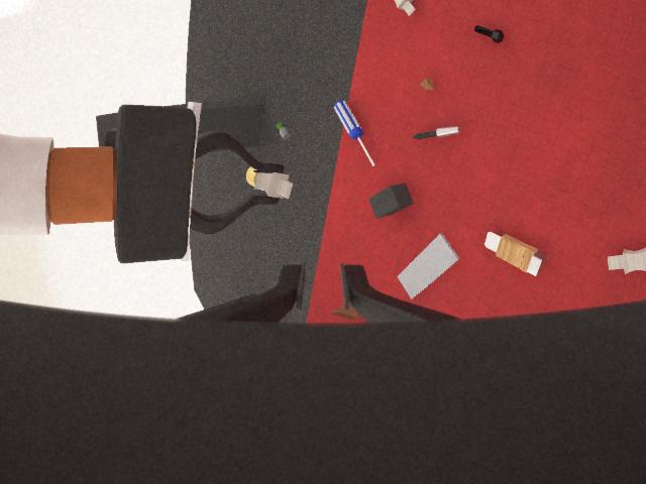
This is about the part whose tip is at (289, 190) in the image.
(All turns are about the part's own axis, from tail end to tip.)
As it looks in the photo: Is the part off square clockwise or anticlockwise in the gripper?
Clockwise

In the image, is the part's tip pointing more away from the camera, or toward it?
Toward

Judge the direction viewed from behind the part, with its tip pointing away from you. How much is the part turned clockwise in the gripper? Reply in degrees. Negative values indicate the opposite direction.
-7.3
